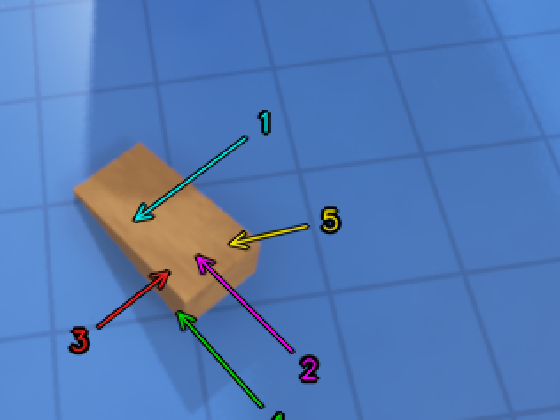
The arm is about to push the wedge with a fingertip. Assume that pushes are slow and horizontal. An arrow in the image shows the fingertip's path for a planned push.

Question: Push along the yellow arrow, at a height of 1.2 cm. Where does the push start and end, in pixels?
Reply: From (306, 226) to (231, 243)

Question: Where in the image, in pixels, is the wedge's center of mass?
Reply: (175, 238)

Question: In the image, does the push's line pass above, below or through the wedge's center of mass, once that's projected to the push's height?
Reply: Below it

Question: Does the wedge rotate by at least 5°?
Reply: Yes
